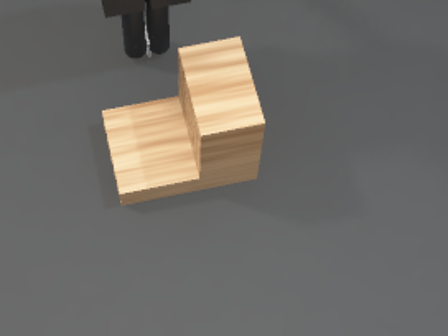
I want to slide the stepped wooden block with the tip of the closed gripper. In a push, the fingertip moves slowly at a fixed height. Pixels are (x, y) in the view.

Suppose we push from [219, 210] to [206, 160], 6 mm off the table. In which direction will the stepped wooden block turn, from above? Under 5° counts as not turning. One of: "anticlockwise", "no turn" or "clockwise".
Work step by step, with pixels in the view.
In the view, it goes mostly up.
The center of mass is at [201, 124]. Projected to the push's height, it's at [201, 142].
The push's line passes through the center of mass.
Pushing up, through the center of mass, slides it with almost no turn.
Answer: no turn
